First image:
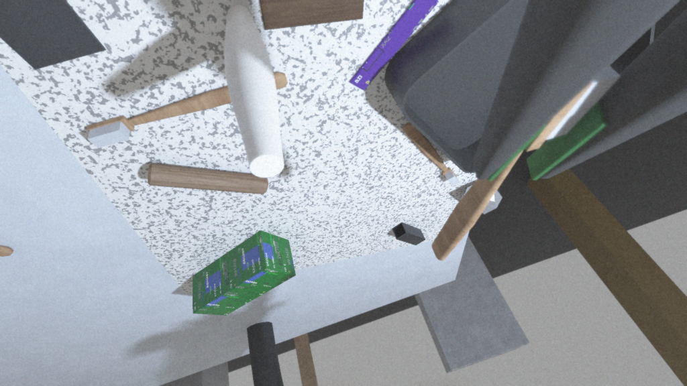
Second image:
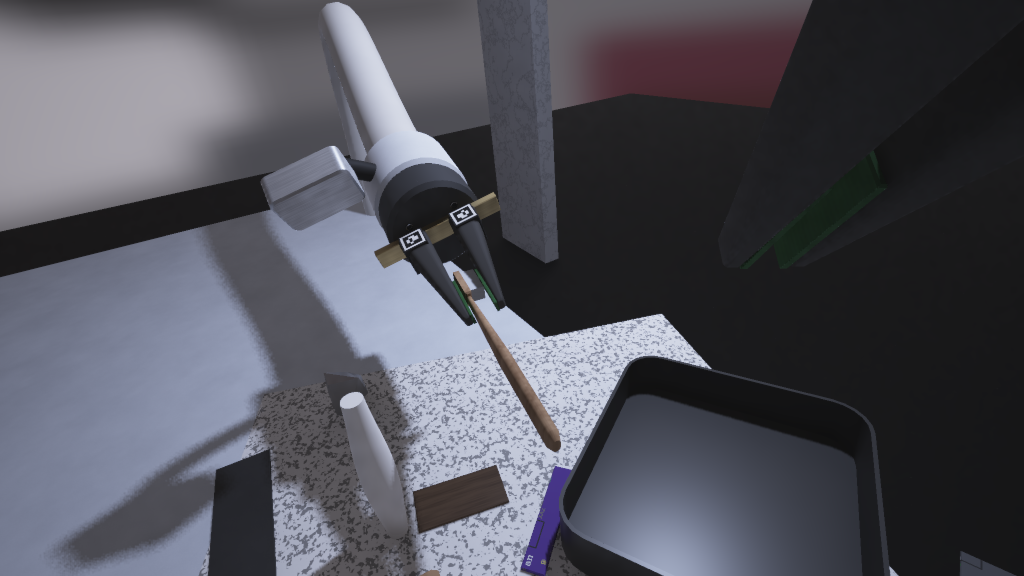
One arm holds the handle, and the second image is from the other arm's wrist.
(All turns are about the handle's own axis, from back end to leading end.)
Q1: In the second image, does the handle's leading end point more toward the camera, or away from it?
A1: Toward
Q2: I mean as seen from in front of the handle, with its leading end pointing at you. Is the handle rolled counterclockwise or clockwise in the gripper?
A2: Clockwise
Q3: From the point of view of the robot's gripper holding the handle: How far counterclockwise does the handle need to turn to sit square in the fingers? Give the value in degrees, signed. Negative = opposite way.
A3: -16
